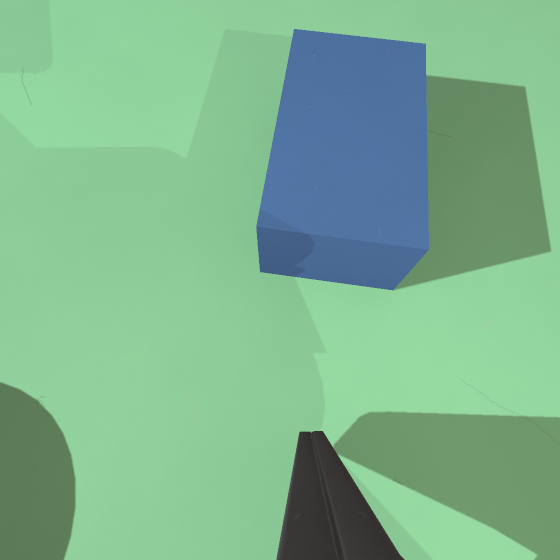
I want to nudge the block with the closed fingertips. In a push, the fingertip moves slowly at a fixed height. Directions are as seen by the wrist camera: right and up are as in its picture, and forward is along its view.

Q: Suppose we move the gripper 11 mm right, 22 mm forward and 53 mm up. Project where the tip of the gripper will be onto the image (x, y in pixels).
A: [337, 253]

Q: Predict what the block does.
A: It slides along with almost no turn.

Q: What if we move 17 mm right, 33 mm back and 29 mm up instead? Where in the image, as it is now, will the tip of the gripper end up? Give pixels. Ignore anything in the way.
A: [424, 364]

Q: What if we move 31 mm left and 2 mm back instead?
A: [192, 447]
